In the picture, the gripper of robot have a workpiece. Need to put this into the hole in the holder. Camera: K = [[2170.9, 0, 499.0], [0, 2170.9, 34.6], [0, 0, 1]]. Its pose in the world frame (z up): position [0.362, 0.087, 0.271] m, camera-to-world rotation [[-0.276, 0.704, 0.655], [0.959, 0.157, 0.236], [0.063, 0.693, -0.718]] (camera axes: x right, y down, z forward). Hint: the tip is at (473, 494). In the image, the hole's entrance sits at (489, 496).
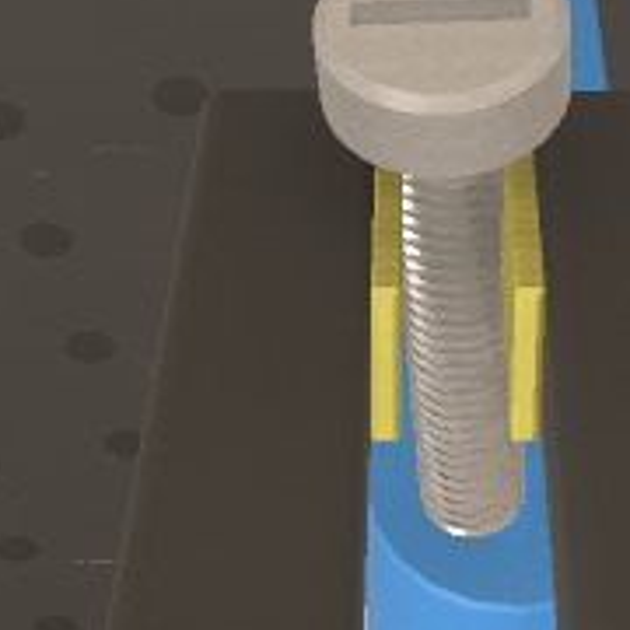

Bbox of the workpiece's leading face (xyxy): [422, 452, 523, 539]
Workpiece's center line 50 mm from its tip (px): (441, 19)
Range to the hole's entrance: 16.7 cm
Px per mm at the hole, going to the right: 13.3
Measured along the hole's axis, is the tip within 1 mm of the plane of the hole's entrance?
Yes
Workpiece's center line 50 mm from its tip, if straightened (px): (492, 8)
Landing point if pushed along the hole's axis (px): (472, 497)
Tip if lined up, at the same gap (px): (489, 493)
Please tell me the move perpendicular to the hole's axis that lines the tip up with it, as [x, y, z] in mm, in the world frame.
[-0.3, 1.2, 0.0]
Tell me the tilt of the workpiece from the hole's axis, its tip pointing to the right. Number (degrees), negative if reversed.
3.4
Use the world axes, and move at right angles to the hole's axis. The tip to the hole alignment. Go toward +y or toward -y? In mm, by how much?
+y, 1.2 mm
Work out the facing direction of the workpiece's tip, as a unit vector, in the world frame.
[0.95, 0.30, -0.01]
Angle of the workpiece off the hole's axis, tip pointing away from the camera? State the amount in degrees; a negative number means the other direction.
1.1
